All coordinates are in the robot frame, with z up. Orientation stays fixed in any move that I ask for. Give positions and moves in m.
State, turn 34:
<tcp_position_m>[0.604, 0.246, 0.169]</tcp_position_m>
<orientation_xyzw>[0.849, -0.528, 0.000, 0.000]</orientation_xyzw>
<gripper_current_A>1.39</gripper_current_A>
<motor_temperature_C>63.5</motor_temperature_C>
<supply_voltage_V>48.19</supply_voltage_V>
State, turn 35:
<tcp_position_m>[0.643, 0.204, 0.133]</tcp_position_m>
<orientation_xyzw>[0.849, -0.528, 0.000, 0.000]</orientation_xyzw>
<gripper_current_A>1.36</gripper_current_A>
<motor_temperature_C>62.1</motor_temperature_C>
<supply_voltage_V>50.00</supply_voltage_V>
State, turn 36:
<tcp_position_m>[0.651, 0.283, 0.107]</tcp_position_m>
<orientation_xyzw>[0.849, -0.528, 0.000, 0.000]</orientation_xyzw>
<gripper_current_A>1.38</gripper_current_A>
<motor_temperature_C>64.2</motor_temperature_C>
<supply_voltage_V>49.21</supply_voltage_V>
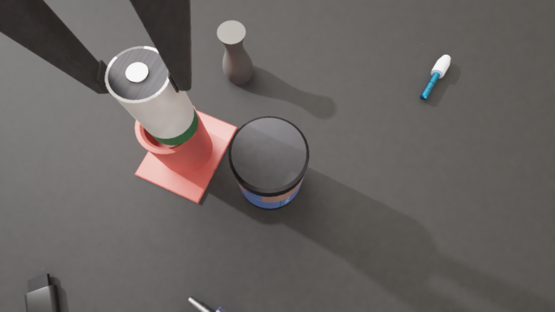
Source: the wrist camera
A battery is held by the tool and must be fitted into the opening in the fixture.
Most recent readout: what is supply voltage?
49.21 V
